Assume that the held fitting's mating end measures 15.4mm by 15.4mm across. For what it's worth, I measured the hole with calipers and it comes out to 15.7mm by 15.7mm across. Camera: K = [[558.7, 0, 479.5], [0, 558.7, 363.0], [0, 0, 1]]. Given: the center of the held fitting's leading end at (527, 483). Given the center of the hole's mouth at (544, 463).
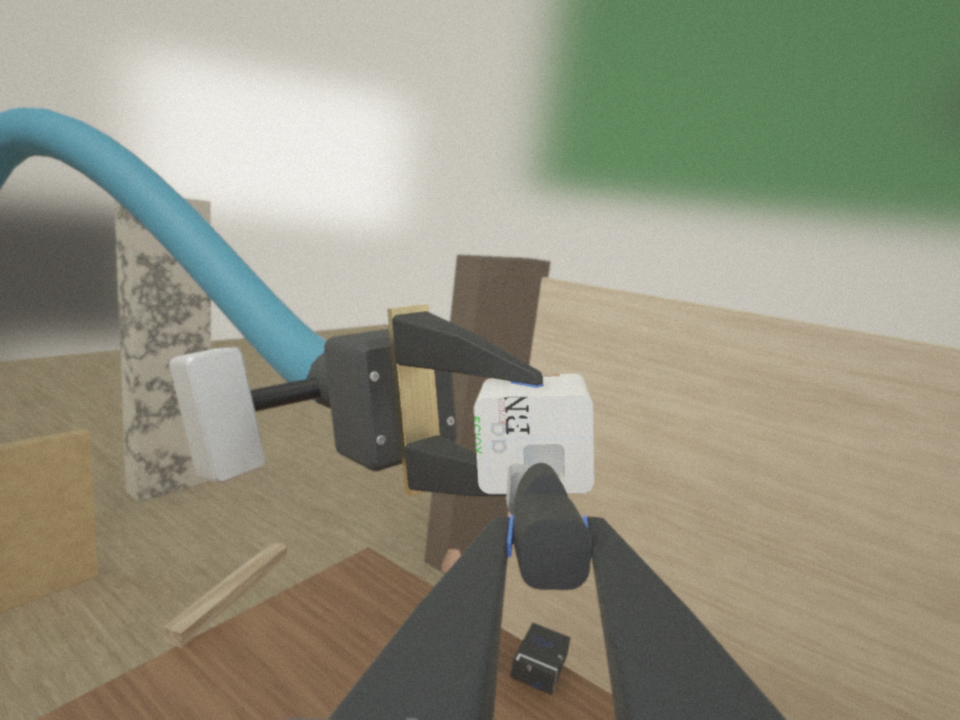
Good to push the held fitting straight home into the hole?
Not yet. Tilt the held fitting's back end 8.6 deg left and 4.8 deg farther from the camera, pivoting on its leading end. Twist it 5.8 deg counterclockwise, as seen from its back end. Shift the held fitting 6.0 mm right and 1.2 mm closer to the camera. Then guide it straight in.
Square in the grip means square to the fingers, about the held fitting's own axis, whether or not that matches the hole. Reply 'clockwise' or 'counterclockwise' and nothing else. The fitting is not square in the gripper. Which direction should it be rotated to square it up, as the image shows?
counterclockwise
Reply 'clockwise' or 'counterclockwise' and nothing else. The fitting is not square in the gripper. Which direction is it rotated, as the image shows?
clockwise
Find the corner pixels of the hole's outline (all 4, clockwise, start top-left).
(523, 444), (564, 443), (565, 482), (524, 482)
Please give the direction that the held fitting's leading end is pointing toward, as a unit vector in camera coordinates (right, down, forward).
[-0.05, -0.12, 0.99]
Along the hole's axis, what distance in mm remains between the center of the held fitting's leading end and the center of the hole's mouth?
16.5 mm
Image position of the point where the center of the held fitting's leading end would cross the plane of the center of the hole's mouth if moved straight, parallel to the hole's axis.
(528, 465)
